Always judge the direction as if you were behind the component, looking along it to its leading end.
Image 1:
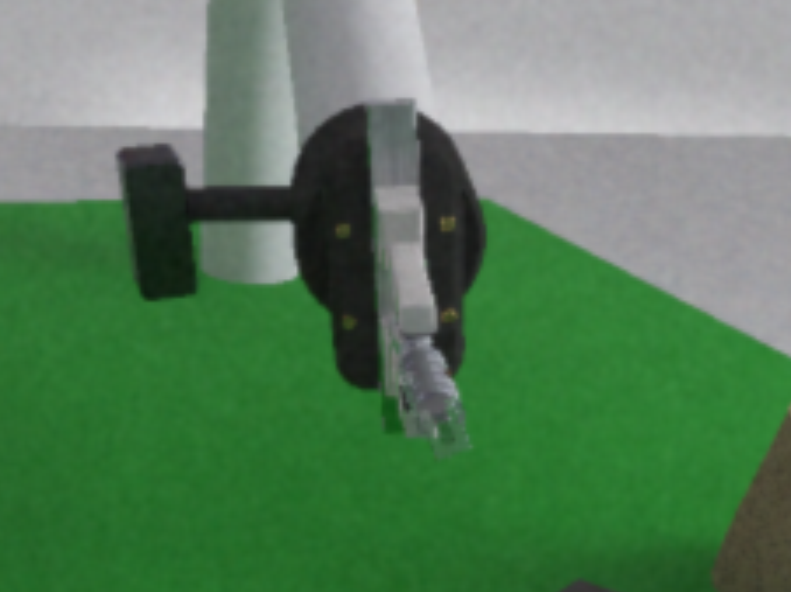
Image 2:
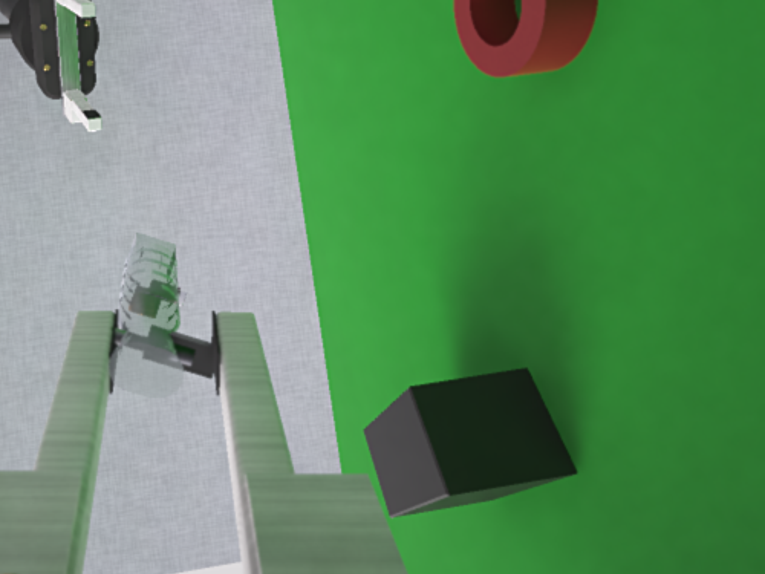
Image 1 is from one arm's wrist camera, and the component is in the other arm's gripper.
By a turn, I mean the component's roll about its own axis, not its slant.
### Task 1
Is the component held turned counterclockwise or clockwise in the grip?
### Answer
Clockwise
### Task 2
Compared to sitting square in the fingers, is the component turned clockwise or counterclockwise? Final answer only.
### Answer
Clockwise
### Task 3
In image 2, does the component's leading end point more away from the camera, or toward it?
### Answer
Away
